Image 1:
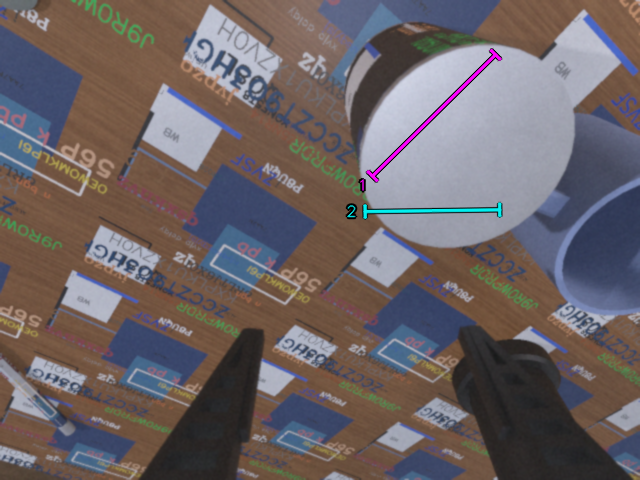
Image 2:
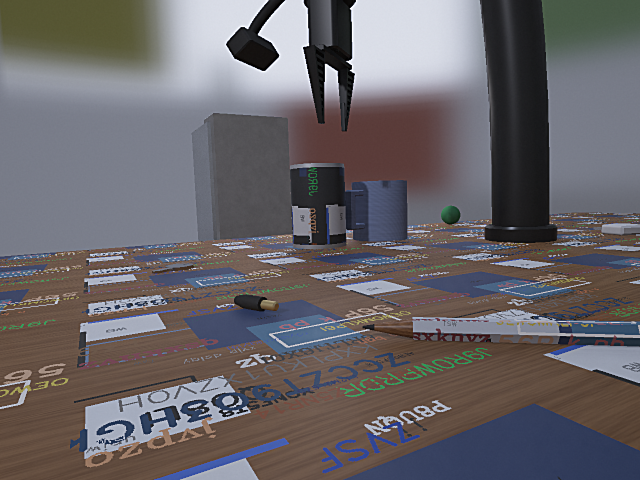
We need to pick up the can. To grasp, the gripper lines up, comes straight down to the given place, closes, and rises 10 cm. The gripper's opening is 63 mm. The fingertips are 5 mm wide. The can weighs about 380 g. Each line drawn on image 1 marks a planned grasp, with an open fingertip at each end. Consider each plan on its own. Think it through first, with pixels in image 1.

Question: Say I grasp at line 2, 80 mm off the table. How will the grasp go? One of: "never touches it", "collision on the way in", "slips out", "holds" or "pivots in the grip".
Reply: Open fingertips: (365, 211) and (499, 209)
Way in: clear.
The fingers overlap it by 30 mm from their tips.
They meet a corner or a slope.
That's too steep for friction to hold.
Answer: slips out

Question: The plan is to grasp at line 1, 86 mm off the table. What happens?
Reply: Open fingertips: (372, 176) and (495, 54)
Way in: a finger hits the can at (525, 55).
Answer: A finger hits the can on the way in.
